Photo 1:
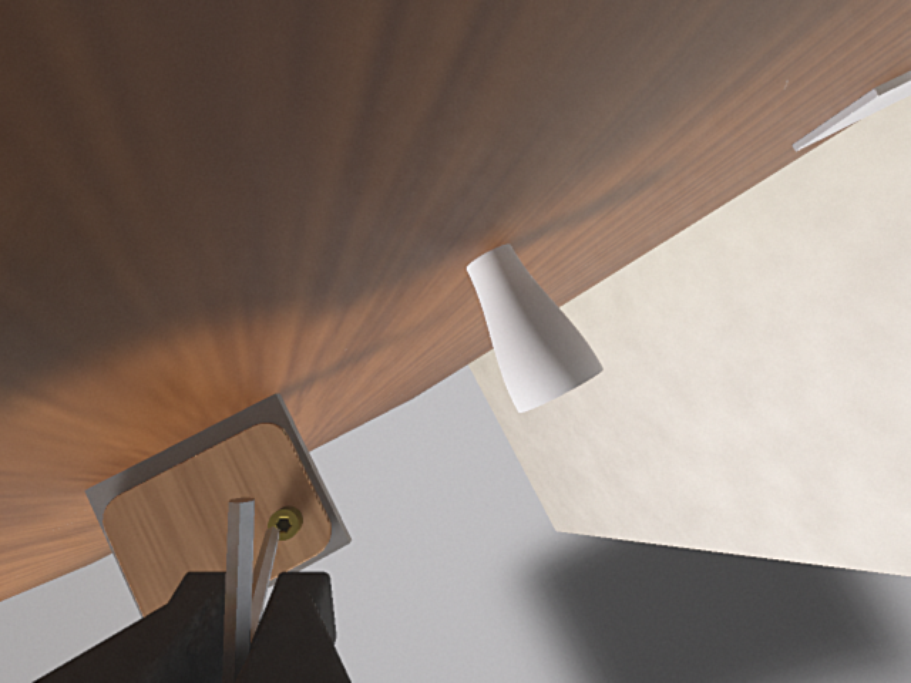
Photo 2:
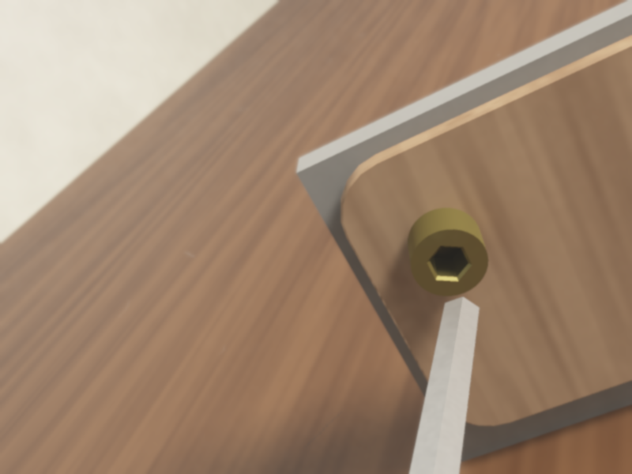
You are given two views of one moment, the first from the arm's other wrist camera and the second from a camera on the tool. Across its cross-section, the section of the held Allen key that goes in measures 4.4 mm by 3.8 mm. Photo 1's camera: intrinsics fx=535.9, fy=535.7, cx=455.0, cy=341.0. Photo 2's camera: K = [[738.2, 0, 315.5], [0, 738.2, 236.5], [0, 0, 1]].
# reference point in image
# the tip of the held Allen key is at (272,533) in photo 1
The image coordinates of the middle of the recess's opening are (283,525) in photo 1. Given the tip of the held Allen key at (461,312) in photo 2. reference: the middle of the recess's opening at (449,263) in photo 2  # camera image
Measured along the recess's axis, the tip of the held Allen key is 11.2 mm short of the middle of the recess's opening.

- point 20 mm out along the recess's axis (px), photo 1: (263,540)
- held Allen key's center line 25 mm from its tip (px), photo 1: (265,561)
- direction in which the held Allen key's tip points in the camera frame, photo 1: [-0.25, 0.06, 0.97]
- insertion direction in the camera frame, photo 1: [-0.05, 0.12, 0.99]
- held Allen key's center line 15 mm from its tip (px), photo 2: (448,389)
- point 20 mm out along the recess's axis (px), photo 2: (471,360)
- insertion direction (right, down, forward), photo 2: [0.05, -0.46, 0.89]
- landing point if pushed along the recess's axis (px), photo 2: (450,263)
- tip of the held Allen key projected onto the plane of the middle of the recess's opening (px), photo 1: (282,525)
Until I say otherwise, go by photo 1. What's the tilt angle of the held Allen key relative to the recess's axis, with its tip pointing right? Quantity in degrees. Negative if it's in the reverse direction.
-12
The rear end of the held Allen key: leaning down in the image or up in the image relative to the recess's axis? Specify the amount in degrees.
3° down
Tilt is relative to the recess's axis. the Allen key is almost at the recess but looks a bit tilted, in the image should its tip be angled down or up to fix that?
its tip should be angled down.
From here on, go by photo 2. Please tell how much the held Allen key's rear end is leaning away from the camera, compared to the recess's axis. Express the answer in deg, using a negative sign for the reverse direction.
-6
